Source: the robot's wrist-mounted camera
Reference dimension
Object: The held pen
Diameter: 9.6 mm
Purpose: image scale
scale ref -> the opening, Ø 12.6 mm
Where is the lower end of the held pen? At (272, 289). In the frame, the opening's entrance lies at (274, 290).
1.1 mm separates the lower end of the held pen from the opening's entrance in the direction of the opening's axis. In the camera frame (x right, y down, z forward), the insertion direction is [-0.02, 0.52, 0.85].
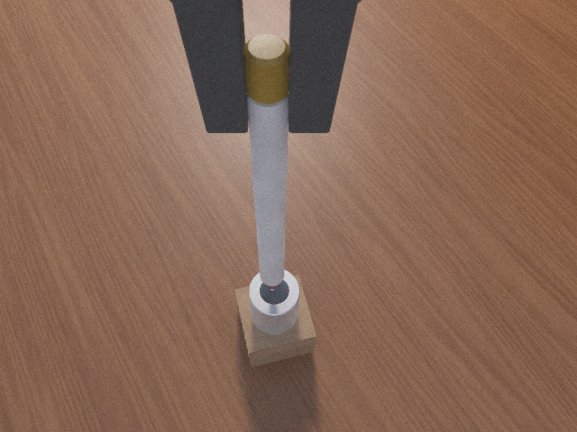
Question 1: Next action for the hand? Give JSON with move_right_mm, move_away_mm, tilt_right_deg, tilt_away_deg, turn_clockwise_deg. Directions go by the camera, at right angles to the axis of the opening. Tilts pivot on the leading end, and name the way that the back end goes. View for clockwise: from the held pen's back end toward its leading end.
{"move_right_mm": 0.8, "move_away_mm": 0.1, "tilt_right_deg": 0, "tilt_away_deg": 0, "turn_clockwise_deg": 0}
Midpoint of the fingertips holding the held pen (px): (268, 113)
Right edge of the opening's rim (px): (289, 290)
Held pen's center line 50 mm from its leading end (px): (271, 230)
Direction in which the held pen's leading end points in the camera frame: [-0.02, 0.52, 0.85]
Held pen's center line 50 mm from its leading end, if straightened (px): (271, 230)
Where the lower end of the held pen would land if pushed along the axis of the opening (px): (272, 290)
